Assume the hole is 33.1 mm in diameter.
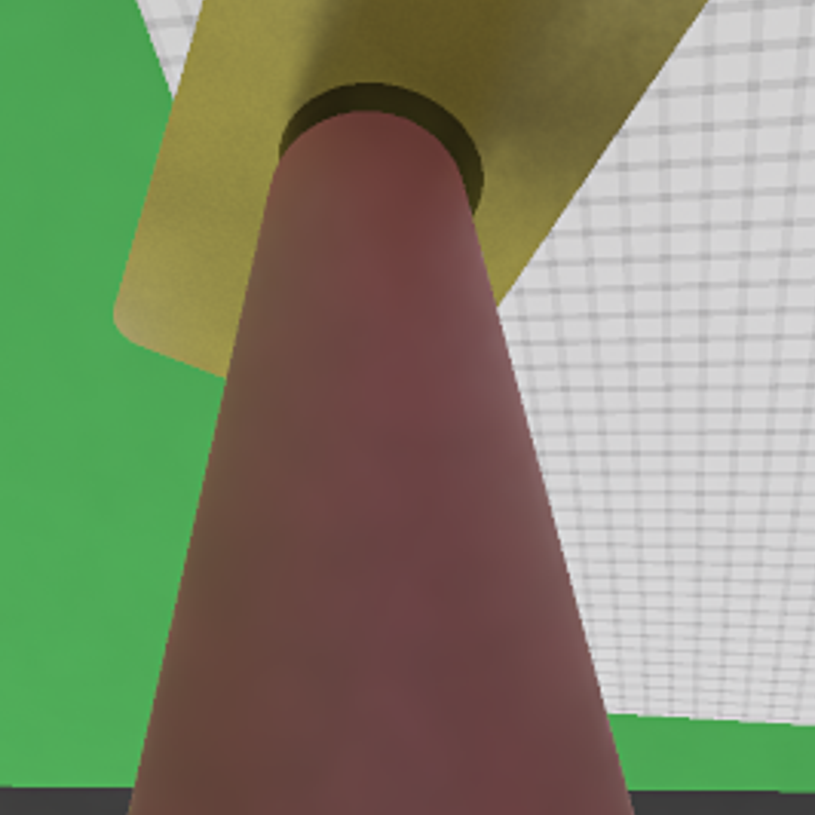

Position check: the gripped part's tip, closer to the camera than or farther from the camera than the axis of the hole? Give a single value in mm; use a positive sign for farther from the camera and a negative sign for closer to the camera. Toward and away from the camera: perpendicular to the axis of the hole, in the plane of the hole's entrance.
-2
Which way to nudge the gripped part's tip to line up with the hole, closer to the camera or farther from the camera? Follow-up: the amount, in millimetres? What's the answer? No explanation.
2 mm farther
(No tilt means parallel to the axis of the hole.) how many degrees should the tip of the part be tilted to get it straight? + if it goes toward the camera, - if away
+21°
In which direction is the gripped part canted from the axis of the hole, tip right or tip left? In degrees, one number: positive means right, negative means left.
-6
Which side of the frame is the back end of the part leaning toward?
Right
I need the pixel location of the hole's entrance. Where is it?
[379, 175]
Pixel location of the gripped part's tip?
[366, 210]
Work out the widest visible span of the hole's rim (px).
208
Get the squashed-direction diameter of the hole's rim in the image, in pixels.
168
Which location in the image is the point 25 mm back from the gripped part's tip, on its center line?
[368, 274]
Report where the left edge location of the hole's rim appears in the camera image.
[279, 145]
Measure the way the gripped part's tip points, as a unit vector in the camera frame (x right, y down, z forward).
[-0.02, -0.48, 0.88]
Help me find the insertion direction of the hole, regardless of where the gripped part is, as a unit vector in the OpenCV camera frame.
[0.16, -0.73, 0.67]
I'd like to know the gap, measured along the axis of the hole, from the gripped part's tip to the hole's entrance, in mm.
12
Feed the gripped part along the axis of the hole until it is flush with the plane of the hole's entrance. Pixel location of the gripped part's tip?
[379, 165]
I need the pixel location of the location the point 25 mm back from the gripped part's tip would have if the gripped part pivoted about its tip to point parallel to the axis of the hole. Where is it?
[335, 324]
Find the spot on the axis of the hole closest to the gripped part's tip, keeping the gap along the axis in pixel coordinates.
[367, 220]
